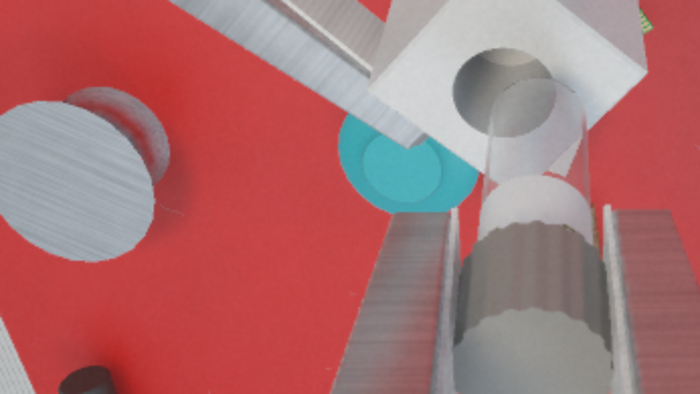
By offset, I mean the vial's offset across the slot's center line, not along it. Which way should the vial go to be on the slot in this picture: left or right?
left
